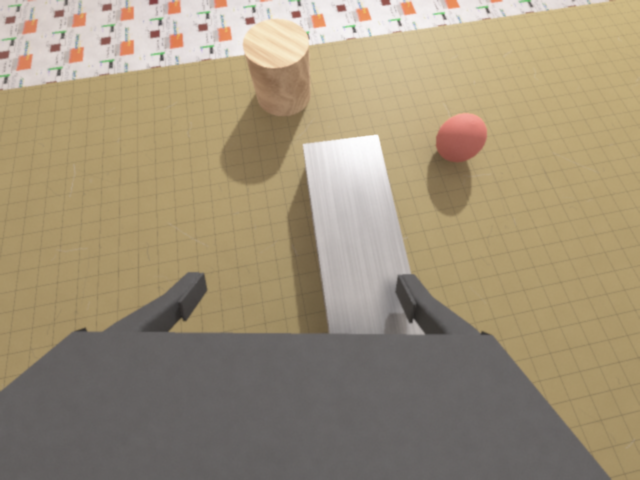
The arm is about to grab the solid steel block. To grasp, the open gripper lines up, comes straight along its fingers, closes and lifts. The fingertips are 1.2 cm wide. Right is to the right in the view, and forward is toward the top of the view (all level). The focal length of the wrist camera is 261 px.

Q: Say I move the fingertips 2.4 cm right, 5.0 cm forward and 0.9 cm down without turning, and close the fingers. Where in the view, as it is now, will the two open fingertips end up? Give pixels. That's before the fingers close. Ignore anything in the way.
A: (258, 205) and (423, 207)

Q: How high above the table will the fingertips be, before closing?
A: 3.0 cm

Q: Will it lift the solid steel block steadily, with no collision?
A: No.
